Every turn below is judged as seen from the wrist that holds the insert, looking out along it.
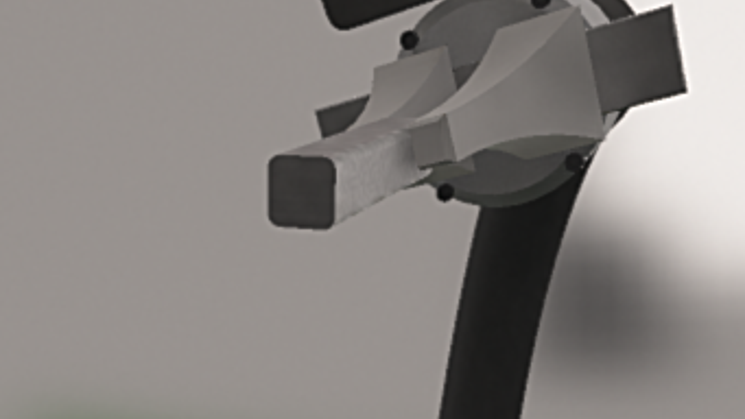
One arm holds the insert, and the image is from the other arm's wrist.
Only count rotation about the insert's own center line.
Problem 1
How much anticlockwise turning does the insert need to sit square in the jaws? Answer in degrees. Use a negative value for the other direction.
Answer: -16
